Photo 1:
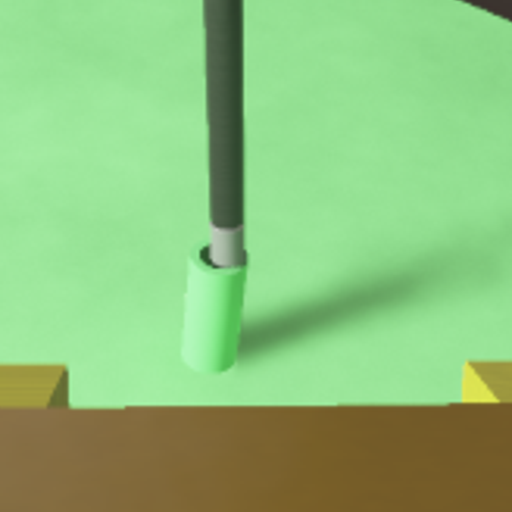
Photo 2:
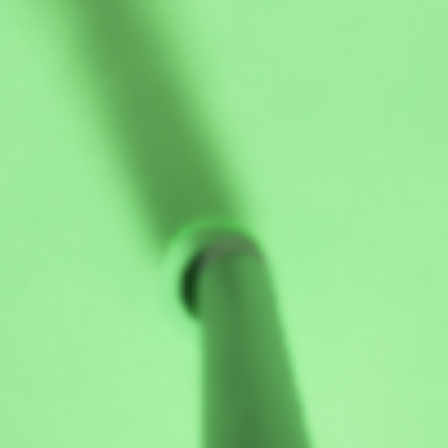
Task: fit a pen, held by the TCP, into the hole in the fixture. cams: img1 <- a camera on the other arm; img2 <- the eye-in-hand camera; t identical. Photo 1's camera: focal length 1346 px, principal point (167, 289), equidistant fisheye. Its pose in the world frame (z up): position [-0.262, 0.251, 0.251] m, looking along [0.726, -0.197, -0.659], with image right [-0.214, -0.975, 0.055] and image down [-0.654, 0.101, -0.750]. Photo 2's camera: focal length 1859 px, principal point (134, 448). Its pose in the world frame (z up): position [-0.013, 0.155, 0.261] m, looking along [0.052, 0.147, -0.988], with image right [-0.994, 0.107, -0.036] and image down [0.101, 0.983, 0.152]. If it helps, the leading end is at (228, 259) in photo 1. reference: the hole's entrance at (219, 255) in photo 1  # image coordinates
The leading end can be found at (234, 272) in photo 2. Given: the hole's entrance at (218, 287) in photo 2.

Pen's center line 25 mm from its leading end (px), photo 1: (226, 180)
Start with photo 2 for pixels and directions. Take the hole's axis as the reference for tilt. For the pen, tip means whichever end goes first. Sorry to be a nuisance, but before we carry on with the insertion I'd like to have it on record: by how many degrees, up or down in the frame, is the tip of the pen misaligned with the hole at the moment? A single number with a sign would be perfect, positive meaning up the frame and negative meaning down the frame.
+6°
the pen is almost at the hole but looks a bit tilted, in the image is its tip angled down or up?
its tip is angled up.
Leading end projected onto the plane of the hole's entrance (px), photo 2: (234, 271)
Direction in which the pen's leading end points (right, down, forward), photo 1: [0.04, 0.74, 0.67]
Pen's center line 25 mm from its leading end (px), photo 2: (239, 308)
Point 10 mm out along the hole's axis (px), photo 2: (219, 293)
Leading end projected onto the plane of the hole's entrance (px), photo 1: (228, 260)
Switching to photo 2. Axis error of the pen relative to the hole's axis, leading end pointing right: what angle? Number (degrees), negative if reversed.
0
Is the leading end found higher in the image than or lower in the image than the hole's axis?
Higher
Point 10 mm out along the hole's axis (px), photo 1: (222, 224)
